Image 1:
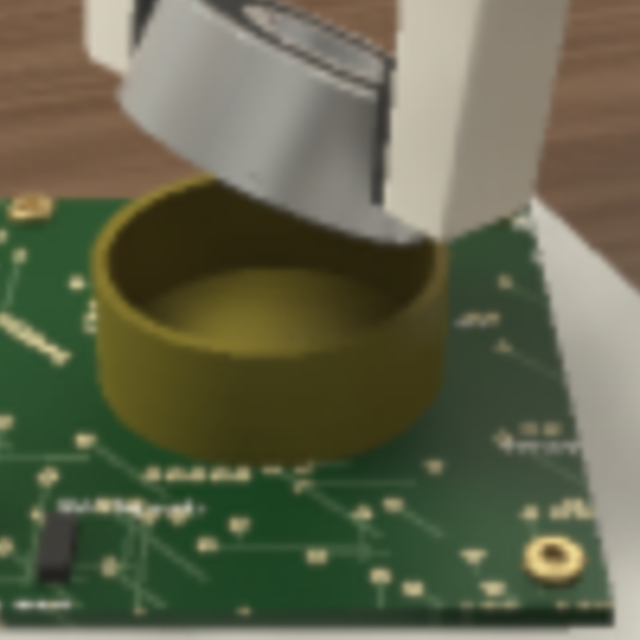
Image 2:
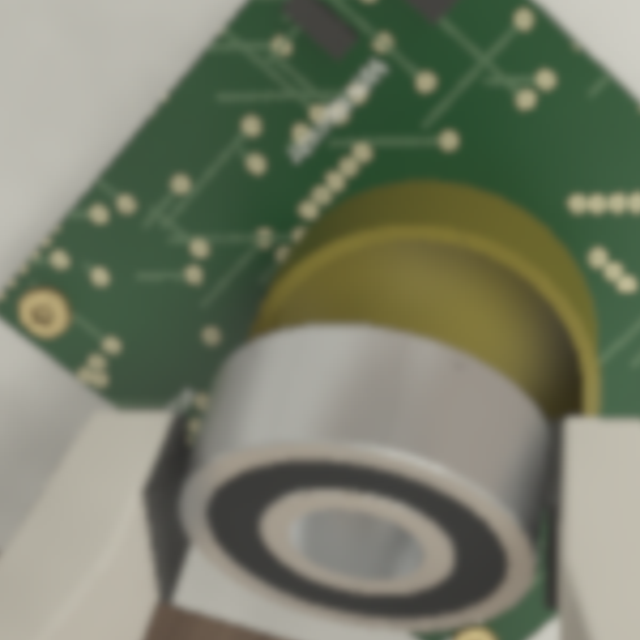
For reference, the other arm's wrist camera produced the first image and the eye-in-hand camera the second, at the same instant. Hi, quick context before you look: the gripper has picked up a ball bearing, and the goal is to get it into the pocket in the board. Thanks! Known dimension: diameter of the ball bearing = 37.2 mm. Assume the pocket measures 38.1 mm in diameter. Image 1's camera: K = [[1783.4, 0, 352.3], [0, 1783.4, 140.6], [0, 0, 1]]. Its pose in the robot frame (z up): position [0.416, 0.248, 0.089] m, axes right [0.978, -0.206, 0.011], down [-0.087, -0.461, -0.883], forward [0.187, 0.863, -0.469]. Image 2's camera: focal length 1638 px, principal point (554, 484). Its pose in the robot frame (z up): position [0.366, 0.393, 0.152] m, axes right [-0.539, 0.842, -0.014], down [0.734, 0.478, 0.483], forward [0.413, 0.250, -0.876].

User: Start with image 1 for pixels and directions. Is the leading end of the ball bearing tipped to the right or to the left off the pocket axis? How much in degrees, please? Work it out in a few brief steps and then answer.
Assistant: Leading end at (273, 159)
10 mm back along its center line: (311, 78)
If it were straight, that would be at (272, 78)
The difference has a component of 39.2 px to the right
At about 9.23 px/mm, that's 39.2 / 9.23 = 4.2 mm
Its tail end leans asin(4.2 / 10) = 25° that way, so its leading end points to the left
So: left, 25°
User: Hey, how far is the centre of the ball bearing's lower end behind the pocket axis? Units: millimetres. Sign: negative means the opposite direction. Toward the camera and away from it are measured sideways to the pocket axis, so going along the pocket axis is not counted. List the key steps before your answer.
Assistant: Image 1: leading end at (273, 159), pocket at (271, 252)
Image 2: leading end at (382, 434), pocket at (421, 395)
Let g be the gap along the axis, d the offset away from image 1's camera, and s the offset to the right in image 1
s ≈ 0.4 mm
In image 1 it looks 10.3 mm out along the axis: 0.85 g + 0.52 d = 10.3
In image 2 it looks -3.3 mm across the axis (right is positive): 0.87 d - 0.5 s = -3.3
Solving: g = 14.3 mm, d = -3.6 mm
So: -3.6
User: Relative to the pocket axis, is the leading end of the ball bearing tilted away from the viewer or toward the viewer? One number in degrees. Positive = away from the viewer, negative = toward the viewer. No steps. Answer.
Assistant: -15
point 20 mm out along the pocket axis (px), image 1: (269, 98)
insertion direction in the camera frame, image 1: [-0.01, 0.88, 0.47]
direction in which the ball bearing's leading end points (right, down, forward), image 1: [-0.42, 0.89, 0.19]
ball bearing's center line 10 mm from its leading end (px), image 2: (364, 513)
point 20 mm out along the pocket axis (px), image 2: (404, 478)
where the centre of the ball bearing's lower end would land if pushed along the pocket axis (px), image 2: (395, 378)
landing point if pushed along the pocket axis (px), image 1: (274, 269)
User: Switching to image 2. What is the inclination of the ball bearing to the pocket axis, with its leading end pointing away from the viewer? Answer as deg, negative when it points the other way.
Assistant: -29
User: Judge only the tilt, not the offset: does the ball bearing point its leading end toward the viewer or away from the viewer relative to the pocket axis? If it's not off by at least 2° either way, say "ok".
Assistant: toward
